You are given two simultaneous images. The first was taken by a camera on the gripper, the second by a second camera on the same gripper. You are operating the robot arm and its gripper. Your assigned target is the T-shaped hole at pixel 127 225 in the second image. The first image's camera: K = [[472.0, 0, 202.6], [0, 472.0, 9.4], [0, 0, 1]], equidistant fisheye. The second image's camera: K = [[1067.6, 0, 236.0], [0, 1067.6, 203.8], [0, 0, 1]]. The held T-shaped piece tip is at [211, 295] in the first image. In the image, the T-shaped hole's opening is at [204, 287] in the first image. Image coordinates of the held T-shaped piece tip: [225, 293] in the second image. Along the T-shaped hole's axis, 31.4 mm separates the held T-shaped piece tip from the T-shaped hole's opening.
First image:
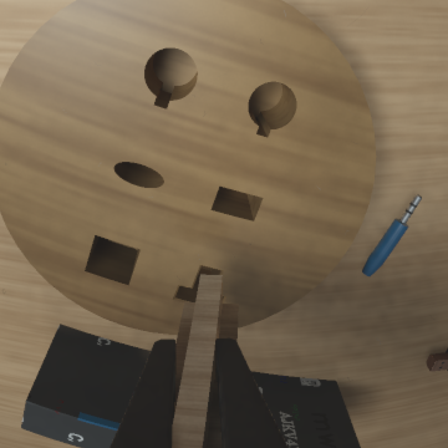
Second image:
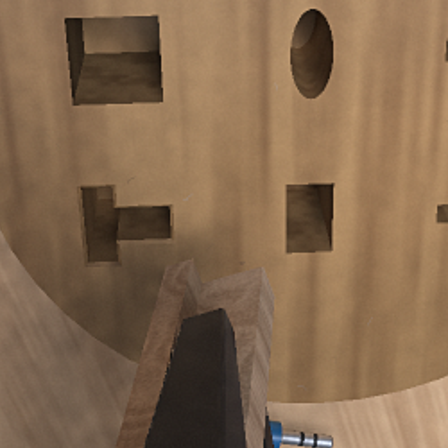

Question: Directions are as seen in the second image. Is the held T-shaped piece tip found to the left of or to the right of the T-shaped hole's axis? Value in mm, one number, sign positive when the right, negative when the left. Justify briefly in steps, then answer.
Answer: Leading end at [225, 293], T-shaped hole at [127, 225]
Gap along the axis ≈ 31.4 mm
Pushed straight in, it lands at [219, 204]
Its miss has a component of 91.8 px to the right
Scale that way ≈ 5.18 px/mm
Offset = 91.8 / 5.18 = 17.7 mm
So: 17.7
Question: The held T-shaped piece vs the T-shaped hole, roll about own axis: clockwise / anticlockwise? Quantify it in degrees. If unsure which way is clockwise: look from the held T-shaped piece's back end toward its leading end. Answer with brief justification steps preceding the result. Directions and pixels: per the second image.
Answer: Across its leading end, its midline runs from [182, 305] to [269, 281]
Matched to the T-shaped hole, that would run from [179, 292] to [271, 294]
So it's rolled about 18° anticlockwise
So: Anticlockwise, 18 deg
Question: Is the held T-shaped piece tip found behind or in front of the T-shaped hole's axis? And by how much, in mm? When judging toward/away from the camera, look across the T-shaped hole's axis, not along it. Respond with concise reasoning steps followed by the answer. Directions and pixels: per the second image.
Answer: The second image: leading end at [225, 293], T-shaped hole at [127, 225]
The first image: leading end at [211, 295], T-shaped hole at [204, 287]
Let g be the gap along the axis, d the offset away from the second image's camera, and s the offset to the right in the second image
s ≈ 17.7 mm
In the second image it looks 9.8 mm out along the axis: 0.49 g + 0.87 d - 0.08 s = 9.8
In the first image it looks 2.1 mm across the axis (right is positive): 0.93 d + 0.37 s = 2.1
Solving: g = 31.4 mm, d = -4.8 mm
So: In front, 4.8 mm
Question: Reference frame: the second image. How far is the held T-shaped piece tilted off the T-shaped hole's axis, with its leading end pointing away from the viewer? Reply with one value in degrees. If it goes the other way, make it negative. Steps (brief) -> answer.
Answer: If it were straight, the held T-shaped piece would be seen about 33° from end-on
It's seen about 29° from end-on
Its back end leans 33 - 29 = 4° toward the viewer, so its leading end points away from the viewer
So: 4
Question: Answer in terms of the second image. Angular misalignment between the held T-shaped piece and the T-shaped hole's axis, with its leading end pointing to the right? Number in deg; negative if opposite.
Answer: 7
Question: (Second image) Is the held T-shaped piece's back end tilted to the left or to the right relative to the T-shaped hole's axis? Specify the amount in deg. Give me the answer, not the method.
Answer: Left, 7 deg
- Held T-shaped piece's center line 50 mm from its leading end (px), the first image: [190, 438]
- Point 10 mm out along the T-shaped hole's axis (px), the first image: [204, 302]
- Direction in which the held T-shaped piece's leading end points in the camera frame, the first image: [0.10, -0.09, 0.99]
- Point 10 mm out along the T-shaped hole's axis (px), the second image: [125, 252]
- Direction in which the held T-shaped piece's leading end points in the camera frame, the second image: [0.07, -0.41, 0.91]
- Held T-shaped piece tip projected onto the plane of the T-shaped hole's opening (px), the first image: [209, 244]
